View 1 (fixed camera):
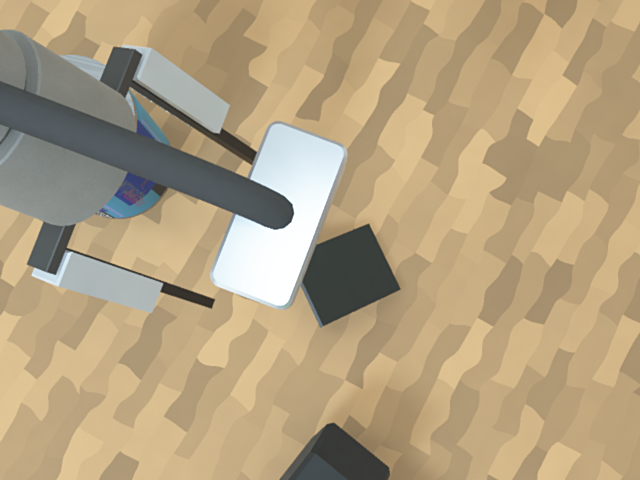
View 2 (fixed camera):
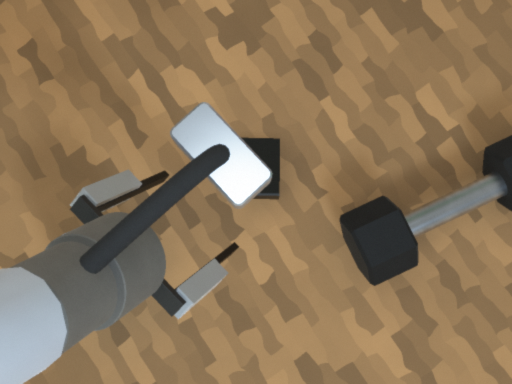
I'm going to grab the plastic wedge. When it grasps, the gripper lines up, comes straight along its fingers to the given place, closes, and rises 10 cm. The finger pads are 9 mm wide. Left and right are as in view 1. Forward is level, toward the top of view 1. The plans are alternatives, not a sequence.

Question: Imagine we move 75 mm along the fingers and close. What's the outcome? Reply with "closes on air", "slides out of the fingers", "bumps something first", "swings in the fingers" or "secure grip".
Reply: slides out of the fingers

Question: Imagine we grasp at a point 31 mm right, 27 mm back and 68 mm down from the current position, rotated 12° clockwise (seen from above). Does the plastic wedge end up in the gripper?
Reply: No.

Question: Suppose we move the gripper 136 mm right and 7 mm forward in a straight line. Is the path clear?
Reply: Yes

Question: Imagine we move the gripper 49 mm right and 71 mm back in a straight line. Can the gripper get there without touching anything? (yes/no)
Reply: yes

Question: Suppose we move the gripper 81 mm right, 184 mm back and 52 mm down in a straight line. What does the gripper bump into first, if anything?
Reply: The dumbbell
